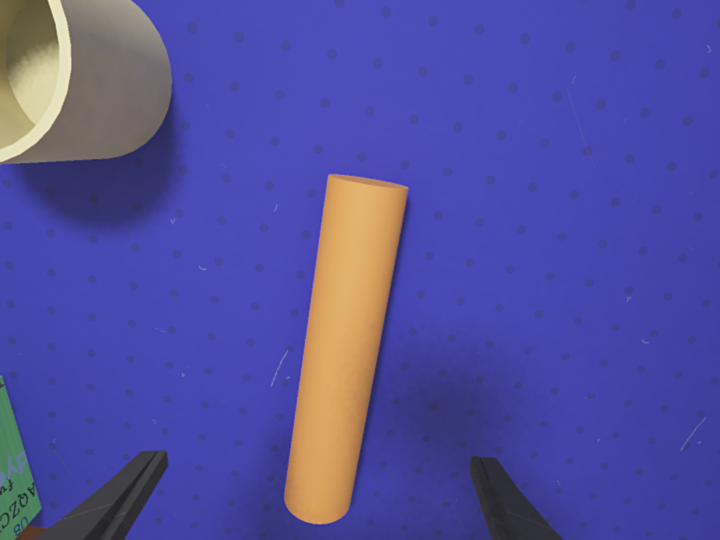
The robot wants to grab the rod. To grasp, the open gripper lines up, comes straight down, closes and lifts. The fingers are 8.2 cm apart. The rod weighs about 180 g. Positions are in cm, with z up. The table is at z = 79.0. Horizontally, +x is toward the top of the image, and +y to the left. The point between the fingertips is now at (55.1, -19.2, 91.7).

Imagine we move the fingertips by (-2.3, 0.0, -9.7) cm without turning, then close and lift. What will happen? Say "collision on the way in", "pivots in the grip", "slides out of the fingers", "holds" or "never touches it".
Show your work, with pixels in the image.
Open fingertips: (254, 365) and (420, 368)
Their height above the table: 3.0 cm
Way in: clear.
The fingers overlap it by 0.8 cm from their tips.
They meet a corner or a slope.
That's too steep for friction to hold.
Answer: slides out of the fingers

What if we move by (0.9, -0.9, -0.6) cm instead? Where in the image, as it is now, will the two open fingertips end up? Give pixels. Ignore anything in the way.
(206, 416) and (498, 421)

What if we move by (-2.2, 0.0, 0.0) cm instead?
(176, 523) and (463, 528)

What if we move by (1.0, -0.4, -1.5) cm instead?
(198, 395) and (474, 400)

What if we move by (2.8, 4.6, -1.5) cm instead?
(19, 339) and (304, 344)

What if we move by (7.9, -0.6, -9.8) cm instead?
(254, 152) and (443, 156)

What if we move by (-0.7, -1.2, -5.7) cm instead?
(260, 376) and (466, 380)

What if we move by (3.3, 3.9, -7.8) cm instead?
(142, 265) and (338, 269)

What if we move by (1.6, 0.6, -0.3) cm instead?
(143, 398) and (448, 404)
